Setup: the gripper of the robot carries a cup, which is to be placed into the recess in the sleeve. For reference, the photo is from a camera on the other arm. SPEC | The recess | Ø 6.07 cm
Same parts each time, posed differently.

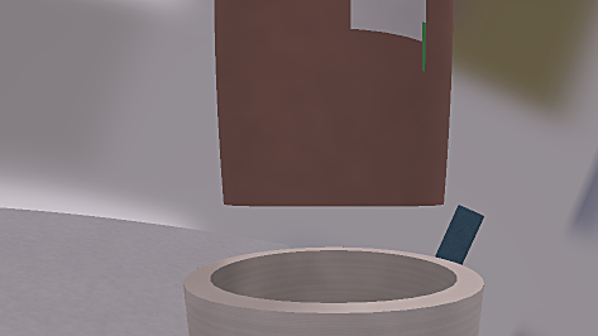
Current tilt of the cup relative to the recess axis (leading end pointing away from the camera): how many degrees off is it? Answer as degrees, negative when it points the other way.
0
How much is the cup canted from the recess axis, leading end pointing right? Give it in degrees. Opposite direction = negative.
0
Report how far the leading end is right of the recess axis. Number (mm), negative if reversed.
0.0
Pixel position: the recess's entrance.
(333, 269)
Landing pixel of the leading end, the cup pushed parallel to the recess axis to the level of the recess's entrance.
(333, 269)

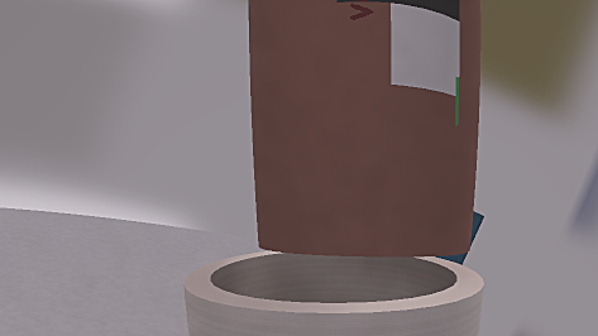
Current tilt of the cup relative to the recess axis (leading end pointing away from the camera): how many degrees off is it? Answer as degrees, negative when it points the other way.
-3
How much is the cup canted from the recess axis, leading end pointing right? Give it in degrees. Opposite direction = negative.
0
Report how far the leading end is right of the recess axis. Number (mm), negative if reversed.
+7.5
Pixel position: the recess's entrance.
(333, 269)
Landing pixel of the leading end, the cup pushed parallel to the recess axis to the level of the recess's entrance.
(363, 268)
